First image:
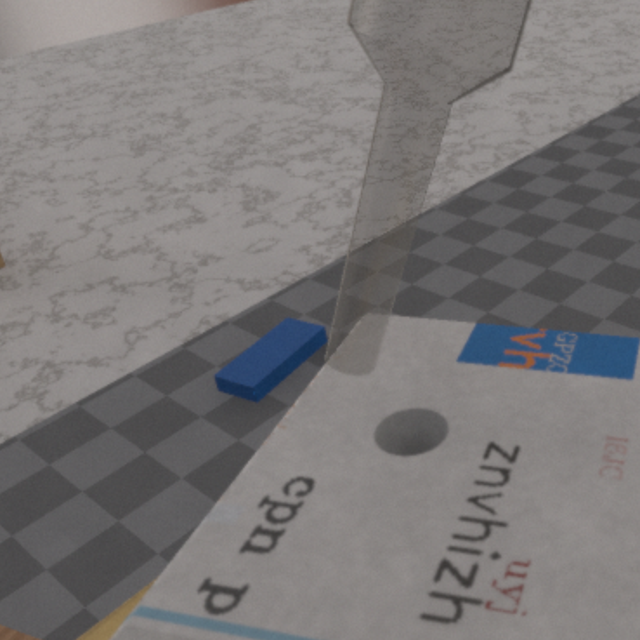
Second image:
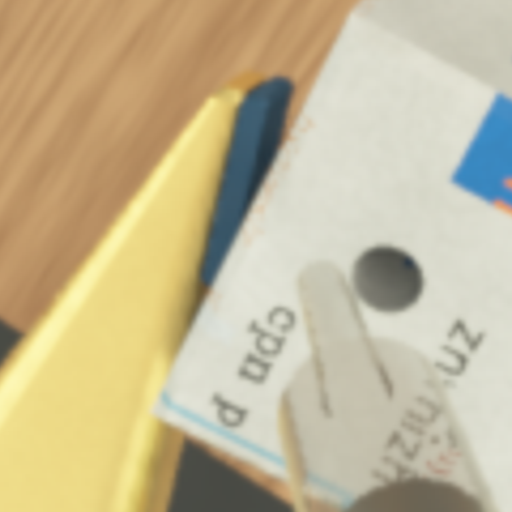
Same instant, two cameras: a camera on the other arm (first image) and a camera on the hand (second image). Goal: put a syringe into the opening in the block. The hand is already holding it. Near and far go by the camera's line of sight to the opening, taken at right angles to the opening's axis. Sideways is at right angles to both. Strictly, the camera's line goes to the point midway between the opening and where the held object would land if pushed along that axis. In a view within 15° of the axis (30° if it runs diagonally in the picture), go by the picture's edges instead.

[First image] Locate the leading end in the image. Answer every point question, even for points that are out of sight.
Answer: (350, 361)
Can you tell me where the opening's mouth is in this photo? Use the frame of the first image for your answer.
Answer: (411, 431)
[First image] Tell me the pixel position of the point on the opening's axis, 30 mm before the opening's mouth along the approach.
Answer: (359, 5)
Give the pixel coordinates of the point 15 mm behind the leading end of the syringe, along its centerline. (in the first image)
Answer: (400, 163)
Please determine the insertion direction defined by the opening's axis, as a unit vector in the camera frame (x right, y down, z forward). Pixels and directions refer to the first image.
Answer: [0.04, 0.89, 0.45]
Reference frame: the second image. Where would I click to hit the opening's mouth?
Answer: (387, 279)
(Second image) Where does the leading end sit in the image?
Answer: (320, 283)
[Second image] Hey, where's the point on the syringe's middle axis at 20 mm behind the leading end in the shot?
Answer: (358, 397)
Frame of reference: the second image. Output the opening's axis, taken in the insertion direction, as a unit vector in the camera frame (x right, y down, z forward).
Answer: [0.07, -0.38, 0.92]
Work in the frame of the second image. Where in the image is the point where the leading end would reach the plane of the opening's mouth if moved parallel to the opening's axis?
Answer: (338, 254)
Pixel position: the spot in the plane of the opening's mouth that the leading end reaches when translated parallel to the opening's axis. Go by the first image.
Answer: (360, 425)
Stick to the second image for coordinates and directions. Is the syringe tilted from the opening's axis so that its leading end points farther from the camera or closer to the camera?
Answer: farther
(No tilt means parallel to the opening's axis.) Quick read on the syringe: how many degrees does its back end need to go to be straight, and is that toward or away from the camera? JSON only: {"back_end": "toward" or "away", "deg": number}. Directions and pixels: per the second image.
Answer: {"back_end": "away", "deg": 11}
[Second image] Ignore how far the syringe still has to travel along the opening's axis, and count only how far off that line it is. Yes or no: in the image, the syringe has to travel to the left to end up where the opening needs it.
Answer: No
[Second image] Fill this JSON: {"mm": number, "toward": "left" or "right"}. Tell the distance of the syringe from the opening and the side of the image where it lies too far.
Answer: {"mm": 4.0, "toward": "left"}
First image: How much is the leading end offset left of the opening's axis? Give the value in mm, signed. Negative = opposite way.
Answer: +3.6
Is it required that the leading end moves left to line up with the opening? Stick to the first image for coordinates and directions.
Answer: no
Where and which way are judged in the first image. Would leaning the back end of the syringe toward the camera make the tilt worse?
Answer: No
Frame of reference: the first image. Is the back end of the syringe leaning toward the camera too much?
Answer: No
